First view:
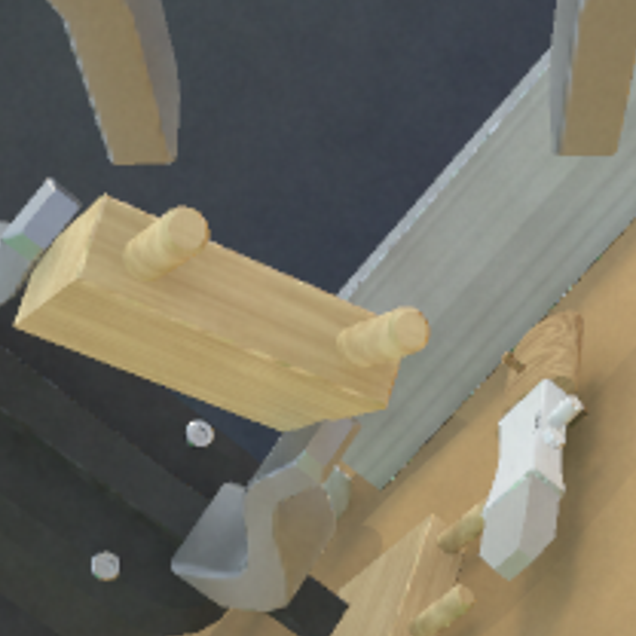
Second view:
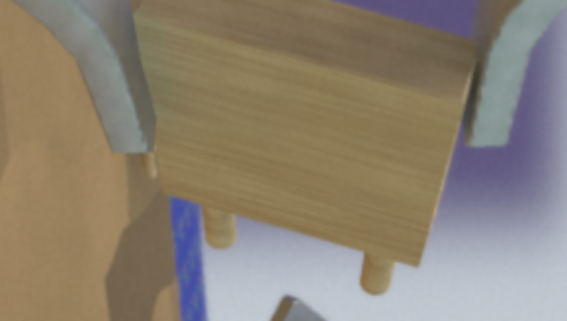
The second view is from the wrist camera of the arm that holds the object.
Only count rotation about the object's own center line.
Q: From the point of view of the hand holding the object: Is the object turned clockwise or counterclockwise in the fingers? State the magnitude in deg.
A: clockwise, 17.7°
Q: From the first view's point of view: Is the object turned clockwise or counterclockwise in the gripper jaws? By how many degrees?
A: counterclockwise, 17.7°
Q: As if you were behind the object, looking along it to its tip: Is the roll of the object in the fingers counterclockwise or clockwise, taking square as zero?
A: clockwise
